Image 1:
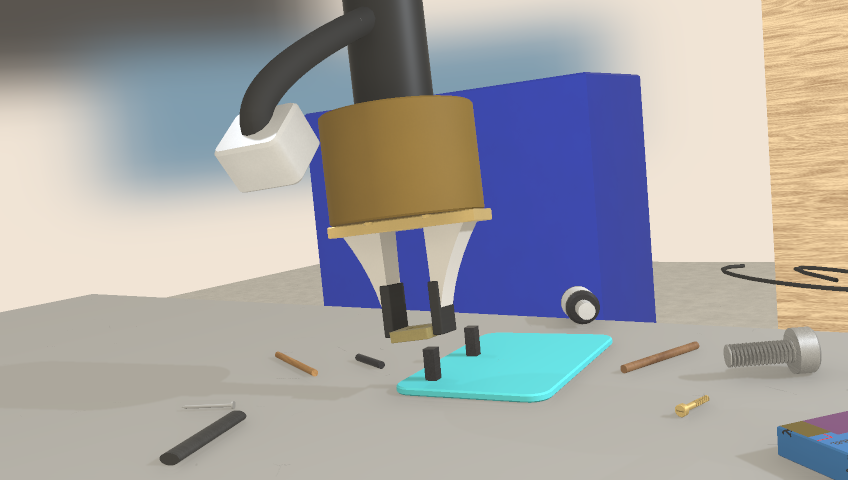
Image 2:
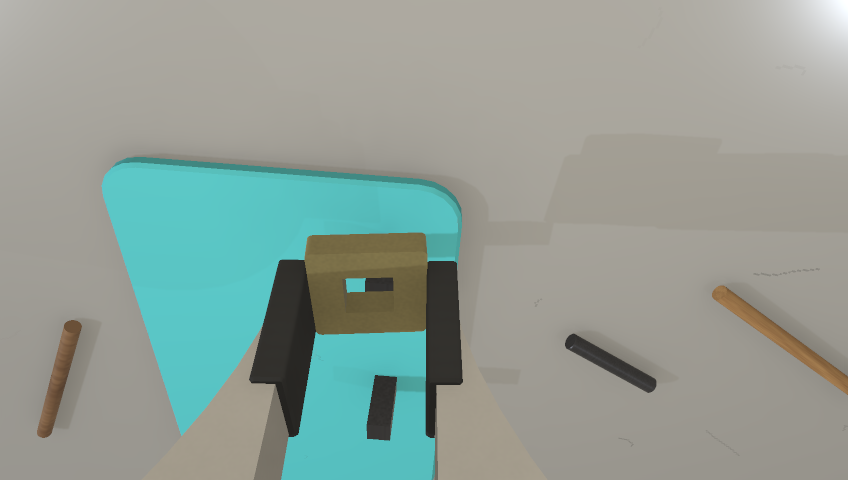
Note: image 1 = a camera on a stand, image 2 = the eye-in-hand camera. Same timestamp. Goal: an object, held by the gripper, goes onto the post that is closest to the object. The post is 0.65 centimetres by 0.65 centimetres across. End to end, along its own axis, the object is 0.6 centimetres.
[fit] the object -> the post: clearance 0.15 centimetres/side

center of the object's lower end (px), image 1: (419, 337)
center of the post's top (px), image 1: (430, 347)
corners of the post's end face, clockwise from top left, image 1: (422, 349), (428, 346), (438, 346), (433, 349)
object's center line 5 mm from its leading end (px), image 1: (417, 328)
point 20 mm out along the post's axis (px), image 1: (427, 311)
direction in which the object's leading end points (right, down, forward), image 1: [0.17, 0.99, -0.01]
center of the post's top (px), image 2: (379, 294)
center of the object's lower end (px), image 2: (369, 275)
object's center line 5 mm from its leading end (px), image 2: (368, 293)
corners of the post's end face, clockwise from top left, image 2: (364, 282), (394, 284), (393, 306), (365, 303)
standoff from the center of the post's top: 9 mm
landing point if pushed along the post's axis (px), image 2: (375, 247)
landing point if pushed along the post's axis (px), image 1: (420, 354)

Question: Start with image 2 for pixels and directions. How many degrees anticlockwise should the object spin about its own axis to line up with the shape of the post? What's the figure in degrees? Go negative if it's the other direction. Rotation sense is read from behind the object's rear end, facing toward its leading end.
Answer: -2.2

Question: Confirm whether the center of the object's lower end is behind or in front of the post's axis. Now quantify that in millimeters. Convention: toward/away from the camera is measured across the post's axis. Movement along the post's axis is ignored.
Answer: in front, 13 mm

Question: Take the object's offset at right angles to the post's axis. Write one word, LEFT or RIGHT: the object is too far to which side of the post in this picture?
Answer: LEFT

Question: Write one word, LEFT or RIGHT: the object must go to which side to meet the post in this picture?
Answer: RIGHT

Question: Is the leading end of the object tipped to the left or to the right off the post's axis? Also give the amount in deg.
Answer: left, 7.4°

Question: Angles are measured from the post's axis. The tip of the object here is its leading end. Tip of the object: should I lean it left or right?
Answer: Right.

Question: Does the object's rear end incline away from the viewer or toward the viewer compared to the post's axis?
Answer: away

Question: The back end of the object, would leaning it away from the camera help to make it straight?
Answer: No

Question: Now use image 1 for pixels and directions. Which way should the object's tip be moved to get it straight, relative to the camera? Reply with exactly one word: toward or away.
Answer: away

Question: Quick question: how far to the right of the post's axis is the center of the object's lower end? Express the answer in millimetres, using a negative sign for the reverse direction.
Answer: -6

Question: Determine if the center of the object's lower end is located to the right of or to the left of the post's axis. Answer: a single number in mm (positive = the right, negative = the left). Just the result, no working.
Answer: -6
